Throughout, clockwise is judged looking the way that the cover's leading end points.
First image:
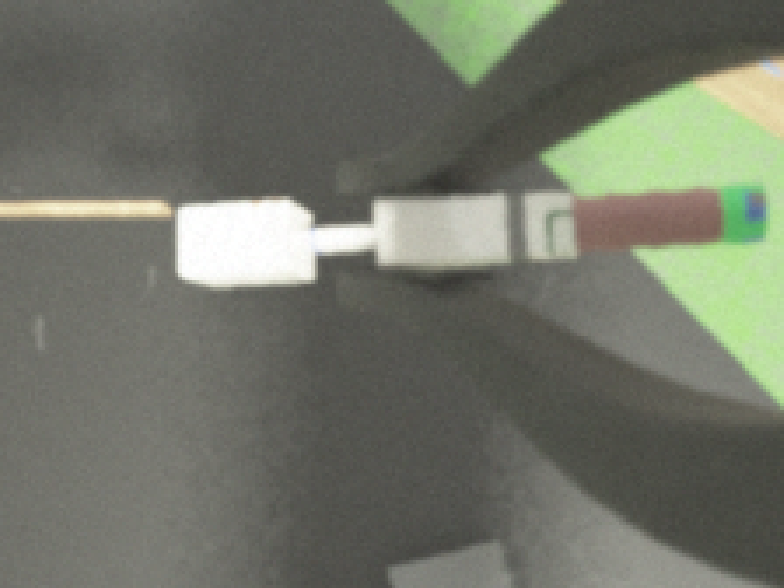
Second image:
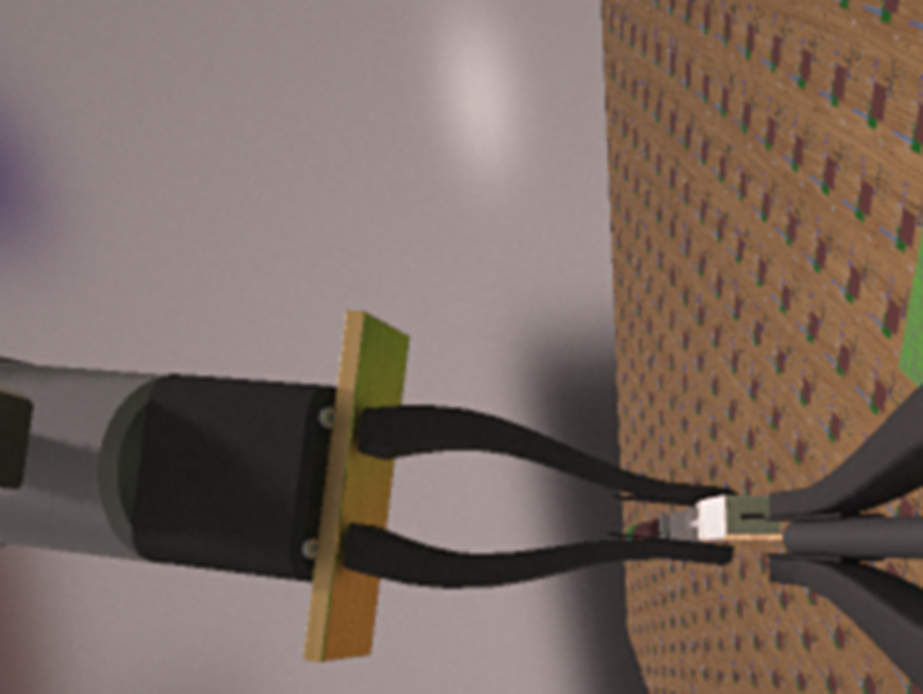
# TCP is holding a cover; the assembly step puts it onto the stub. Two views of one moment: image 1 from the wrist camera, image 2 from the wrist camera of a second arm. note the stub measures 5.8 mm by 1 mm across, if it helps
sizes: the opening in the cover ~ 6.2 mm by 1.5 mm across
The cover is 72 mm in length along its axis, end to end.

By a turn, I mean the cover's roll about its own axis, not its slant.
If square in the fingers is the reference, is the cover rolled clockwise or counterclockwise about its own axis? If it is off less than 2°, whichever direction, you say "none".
clockwise
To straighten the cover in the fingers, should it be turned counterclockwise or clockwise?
counterclockwise
